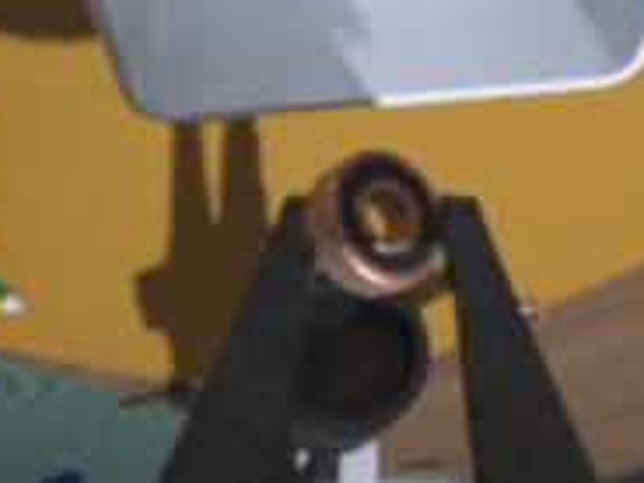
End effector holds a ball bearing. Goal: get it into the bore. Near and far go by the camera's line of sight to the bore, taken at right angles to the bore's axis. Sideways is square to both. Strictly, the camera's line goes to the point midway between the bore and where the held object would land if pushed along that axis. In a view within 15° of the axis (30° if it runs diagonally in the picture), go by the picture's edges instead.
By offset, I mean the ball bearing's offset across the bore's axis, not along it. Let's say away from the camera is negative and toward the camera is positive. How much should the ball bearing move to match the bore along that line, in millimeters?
+21.3 mm

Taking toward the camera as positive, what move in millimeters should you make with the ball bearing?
21.3 mm

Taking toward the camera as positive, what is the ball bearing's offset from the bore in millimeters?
-21.3 mm

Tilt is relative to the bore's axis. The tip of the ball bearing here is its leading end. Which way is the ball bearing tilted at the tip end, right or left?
Left
